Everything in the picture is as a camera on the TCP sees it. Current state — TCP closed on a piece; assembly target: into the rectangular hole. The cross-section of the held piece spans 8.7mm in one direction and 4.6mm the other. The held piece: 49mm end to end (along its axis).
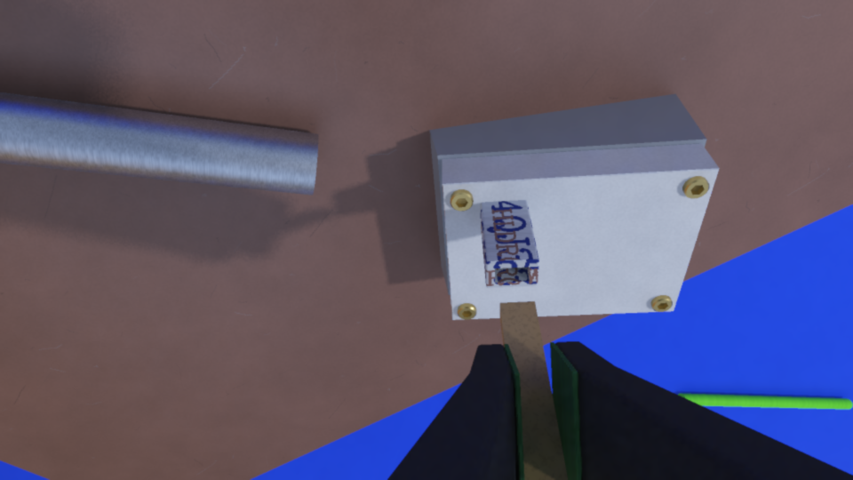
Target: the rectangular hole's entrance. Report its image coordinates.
(512, 274)
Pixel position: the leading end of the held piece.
(516, 306)
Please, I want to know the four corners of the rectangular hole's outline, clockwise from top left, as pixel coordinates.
(494, 268), (530, 266), (529, 281), (494, 282)
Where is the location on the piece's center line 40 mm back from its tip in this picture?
(539, 457)
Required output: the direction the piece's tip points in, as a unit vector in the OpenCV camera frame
[0.02, -0.66, 0.75]
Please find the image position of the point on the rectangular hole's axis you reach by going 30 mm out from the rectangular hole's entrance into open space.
(525, 366)
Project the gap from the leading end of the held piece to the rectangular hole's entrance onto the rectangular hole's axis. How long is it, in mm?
11 mm
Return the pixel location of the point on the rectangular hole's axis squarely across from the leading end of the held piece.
(516, 306)
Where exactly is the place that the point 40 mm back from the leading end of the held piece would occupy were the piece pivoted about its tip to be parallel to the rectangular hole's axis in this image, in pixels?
(538, 456)
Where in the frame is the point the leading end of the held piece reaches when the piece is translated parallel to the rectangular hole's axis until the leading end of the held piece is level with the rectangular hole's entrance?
(512, 275)
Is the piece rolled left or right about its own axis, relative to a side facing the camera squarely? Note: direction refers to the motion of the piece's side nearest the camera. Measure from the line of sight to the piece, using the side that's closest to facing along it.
Right
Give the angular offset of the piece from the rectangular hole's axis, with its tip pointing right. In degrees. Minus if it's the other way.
0
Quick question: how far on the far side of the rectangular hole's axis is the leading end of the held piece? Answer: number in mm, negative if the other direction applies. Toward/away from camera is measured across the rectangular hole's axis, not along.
0
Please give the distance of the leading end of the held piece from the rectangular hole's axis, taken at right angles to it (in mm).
0 mm
